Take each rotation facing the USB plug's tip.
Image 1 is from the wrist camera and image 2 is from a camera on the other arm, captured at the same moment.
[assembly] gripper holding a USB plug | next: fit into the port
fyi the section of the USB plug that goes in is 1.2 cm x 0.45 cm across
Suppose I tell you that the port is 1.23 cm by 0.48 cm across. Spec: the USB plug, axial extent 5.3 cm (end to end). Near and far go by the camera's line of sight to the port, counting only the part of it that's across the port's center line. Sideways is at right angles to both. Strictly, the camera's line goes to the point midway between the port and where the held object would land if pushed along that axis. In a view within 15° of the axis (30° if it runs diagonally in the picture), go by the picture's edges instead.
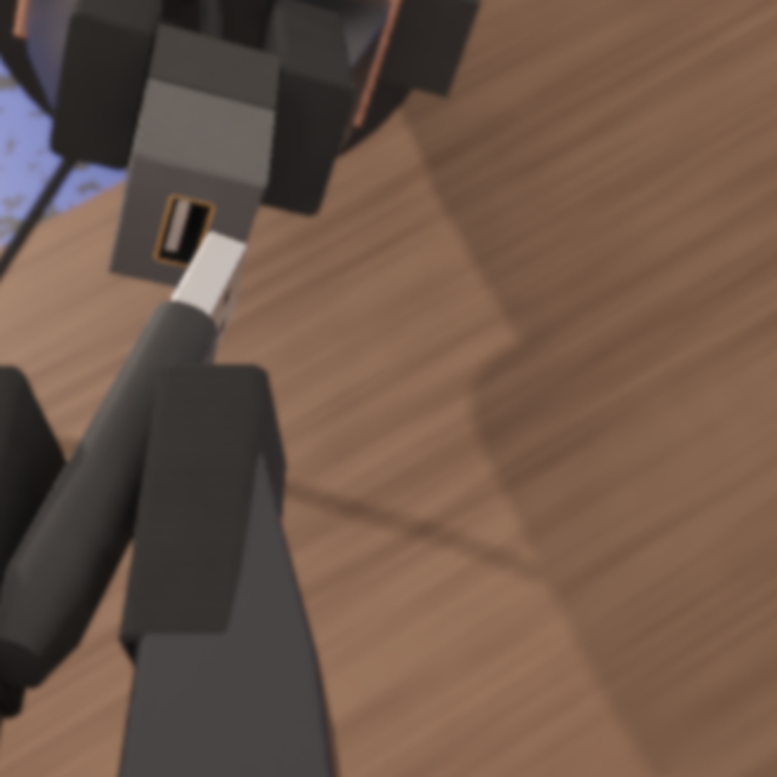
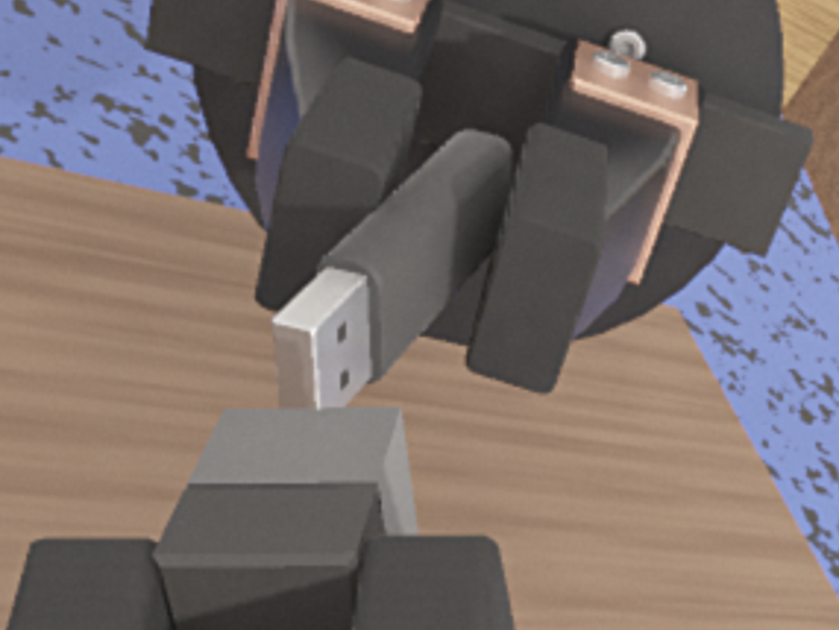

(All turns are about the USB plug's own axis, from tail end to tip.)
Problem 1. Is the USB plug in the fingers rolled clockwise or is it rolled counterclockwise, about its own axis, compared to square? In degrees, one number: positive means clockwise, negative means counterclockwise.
-15
